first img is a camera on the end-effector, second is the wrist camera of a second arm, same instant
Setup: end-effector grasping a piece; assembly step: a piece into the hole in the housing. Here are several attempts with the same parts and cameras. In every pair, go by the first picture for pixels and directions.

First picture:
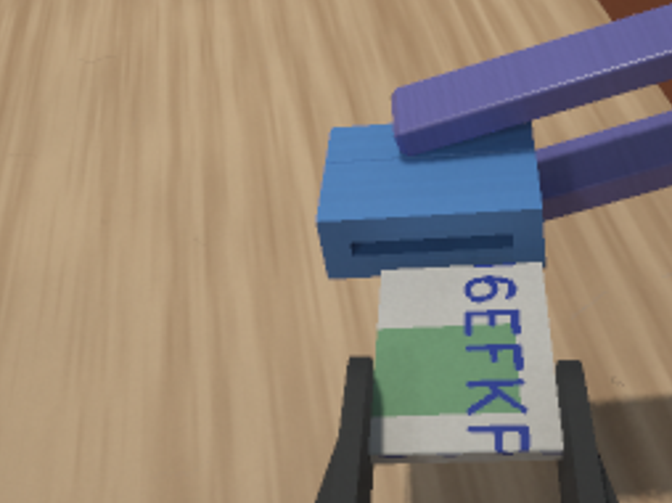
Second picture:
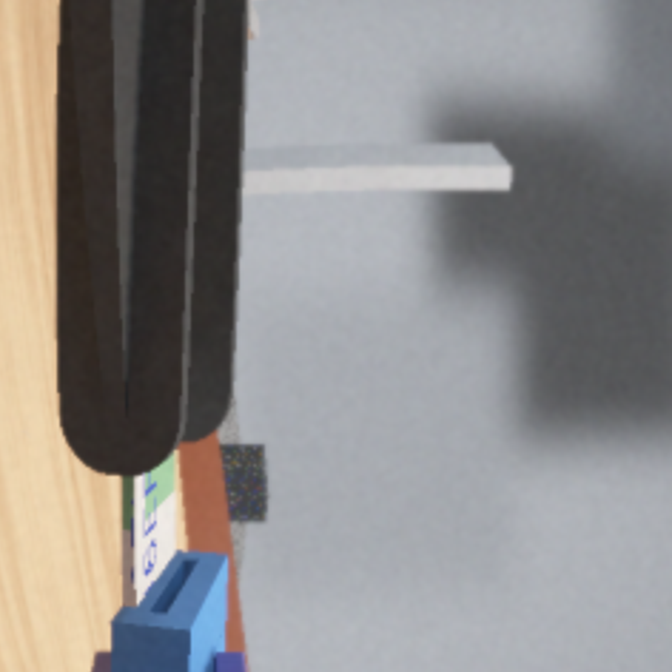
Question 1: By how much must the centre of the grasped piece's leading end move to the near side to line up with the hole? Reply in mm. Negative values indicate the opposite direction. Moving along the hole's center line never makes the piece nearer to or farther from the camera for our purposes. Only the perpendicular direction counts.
2.8
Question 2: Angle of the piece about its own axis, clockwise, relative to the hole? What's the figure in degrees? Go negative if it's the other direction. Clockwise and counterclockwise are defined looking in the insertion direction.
0.1
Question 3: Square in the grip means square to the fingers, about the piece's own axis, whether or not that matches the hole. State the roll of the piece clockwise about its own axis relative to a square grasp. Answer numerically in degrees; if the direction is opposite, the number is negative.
-4.7
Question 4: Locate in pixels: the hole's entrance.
x=431, y=245
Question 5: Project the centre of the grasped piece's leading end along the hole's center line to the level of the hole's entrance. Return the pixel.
x=461, y=259
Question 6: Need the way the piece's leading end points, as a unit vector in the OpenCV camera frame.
[0.07, -0.51, 0.86]

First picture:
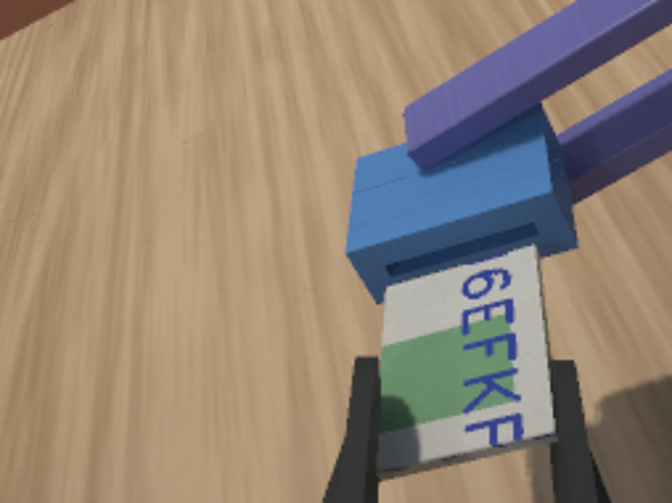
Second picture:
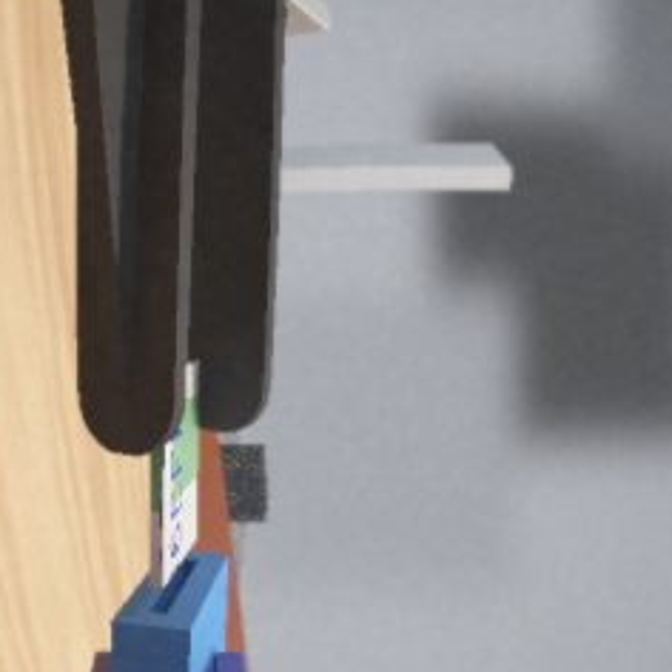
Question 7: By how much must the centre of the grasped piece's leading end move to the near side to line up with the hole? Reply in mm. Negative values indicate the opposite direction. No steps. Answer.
0.2
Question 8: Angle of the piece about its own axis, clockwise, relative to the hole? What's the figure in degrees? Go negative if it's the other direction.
0.0
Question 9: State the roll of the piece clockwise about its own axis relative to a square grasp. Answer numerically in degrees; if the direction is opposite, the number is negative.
-21.8
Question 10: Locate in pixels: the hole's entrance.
x=460, y=250
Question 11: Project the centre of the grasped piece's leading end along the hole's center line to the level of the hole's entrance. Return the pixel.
x=461, y=251
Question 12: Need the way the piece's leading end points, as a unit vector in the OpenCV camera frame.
[0.08, -0.51, 0.86]

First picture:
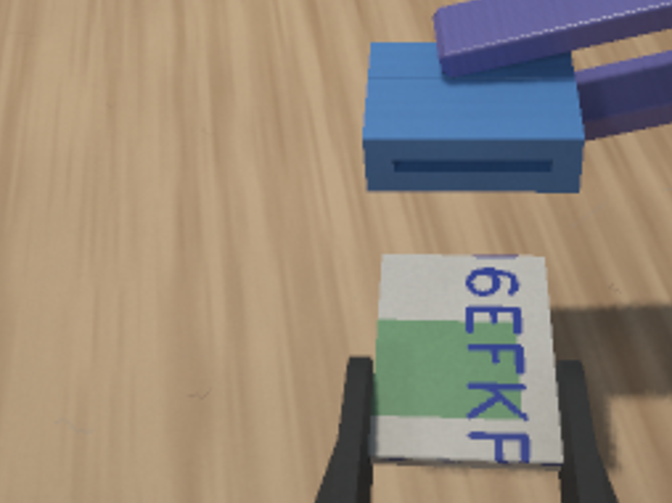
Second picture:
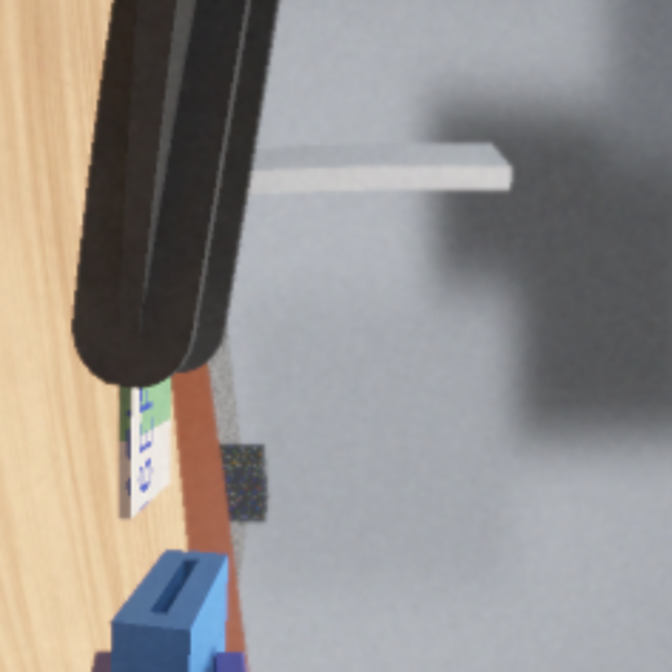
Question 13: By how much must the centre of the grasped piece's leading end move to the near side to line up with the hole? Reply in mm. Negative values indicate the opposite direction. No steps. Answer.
5.6
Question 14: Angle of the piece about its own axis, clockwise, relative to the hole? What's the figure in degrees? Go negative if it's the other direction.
0.0
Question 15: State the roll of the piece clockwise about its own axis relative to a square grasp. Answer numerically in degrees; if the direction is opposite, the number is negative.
0.0
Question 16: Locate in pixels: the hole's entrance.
x=472, y=166
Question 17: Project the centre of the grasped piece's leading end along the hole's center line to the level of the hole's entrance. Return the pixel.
x=461, y=191
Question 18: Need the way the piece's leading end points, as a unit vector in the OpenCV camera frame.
[0.07, -0.61, 0.79]

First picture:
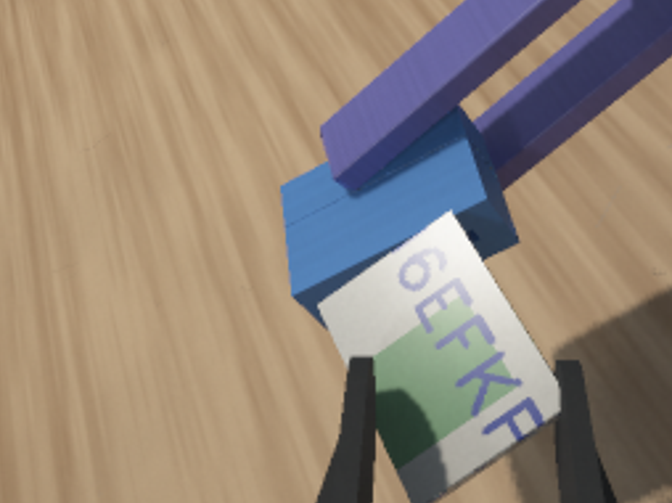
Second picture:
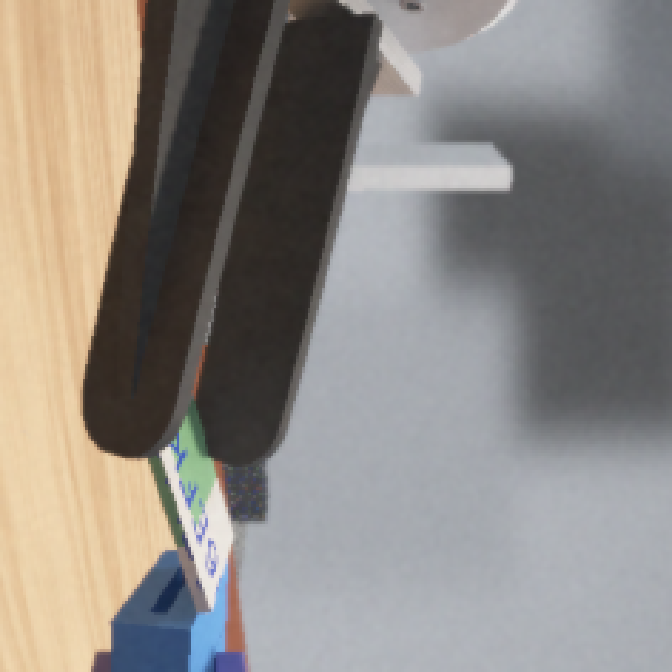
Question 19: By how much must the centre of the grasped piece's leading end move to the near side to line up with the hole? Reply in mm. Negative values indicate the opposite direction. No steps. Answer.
-6.3
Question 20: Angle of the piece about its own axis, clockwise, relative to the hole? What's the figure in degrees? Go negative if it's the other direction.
0.6
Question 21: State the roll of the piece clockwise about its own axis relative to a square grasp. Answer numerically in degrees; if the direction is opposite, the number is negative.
-22.5
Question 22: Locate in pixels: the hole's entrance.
x=405, y=269
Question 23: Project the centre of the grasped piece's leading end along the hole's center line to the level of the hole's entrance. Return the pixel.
x=383, y=246
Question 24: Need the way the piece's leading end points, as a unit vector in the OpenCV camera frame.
[-0.41, -0.63, 0.66]

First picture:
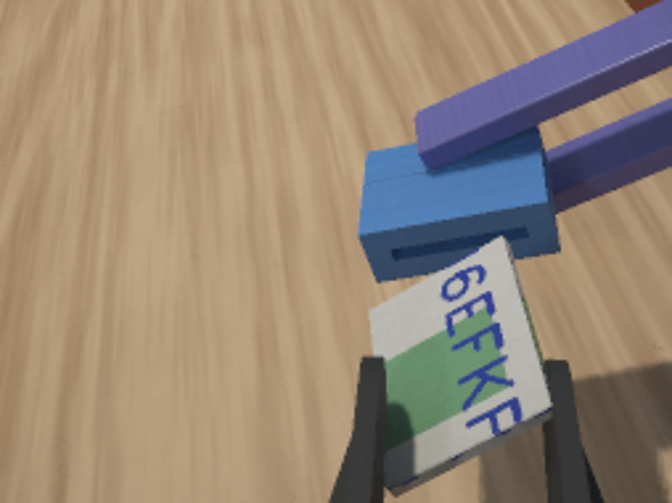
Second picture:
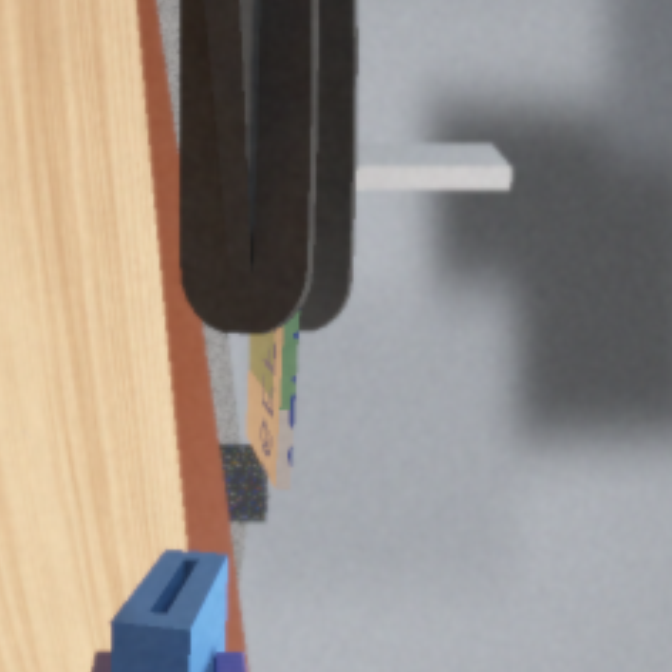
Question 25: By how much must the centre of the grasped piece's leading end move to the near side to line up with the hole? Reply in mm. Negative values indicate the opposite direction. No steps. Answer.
-13.5
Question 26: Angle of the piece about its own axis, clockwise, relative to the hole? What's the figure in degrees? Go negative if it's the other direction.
-17.5
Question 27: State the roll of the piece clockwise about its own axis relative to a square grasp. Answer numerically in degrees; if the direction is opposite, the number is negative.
-31.3
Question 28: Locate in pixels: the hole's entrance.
x=459, y=243
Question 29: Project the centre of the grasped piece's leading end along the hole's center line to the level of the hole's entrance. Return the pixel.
x=438, y=184
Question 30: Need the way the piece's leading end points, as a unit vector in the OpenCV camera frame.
[-0.06, -0.45, 0.89]
